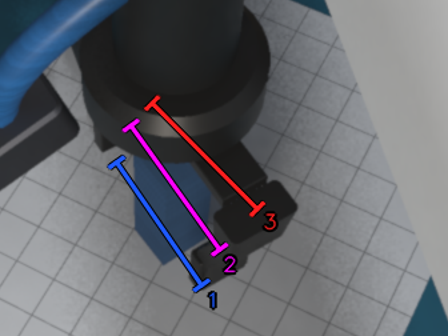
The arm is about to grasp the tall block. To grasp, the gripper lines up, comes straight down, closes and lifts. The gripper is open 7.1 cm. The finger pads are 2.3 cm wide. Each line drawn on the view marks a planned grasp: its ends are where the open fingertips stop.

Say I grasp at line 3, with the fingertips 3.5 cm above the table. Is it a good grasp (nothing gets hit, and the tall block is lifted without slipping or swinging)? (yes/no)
no
